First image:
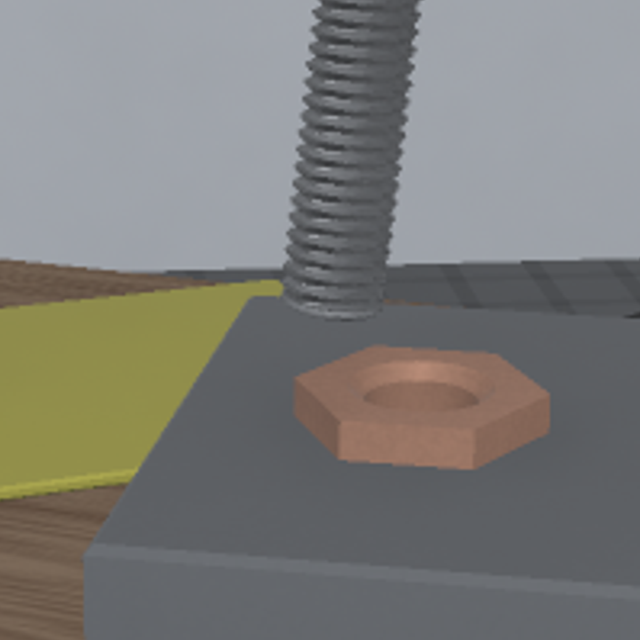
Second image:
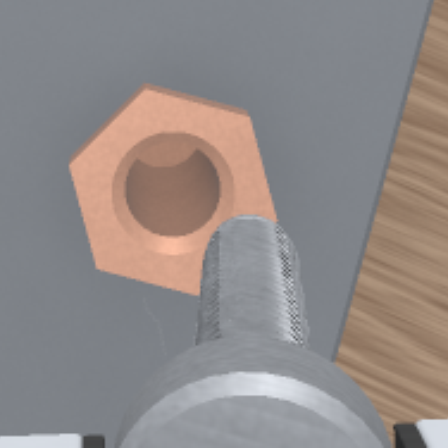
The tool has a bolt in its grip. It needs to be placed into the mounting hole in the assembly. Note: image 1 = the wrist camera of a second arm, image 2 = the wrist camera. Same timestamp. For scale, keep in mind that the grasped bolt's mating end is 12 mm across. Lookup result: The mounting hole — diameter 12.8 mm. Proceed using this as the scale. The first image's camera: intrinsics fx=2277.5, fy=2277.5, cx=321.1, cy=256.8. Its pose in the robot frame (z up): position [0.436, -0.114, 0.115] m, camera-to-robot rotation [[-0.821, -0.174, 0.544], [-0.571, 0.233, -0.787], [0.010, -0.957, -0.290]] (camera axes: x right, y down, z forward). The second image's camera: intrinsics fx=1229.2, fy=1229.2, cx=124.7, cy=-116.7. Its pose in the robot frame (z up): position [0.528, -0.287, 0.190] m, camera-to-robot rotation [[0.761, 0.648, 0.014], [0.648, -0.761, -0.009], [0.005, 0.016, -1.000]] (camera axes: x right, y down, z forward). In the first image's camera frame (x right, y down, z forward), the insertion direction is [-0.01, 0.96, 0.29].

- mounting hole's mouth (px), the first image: (421,385)
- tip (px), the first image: (331,304)
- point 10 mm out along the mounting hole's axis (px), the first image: (423,299)
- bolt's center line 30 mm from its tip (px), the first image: (363,42)
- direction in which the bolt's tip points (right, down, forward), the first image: [-0.11, 0.95, 0.29]
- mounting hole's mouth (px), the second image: (173,193)
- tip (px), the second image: (250,259)
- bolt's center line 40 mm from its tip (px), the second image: (252,392)
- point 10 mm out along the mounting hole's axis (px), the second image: (176,214)
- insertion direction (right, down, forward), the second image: [0.00, -0.02, 1.00]
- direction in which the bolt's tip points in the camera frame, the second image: [0.10, -0.01, 1.00]
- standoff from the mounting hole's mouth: 7.5 mm
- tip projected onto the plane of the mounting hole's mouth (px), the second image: (244,241)
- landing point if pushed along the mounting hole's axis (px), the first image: (330,368)

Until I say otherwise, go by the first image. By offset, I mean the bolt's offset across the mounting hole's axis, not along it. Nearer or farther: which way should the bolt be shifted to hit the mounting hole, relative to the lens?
Nearer

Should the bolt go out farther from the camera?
No

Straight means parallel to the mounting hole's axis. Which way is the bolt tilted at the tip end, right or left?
Left

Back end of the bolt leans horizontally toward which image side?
Right
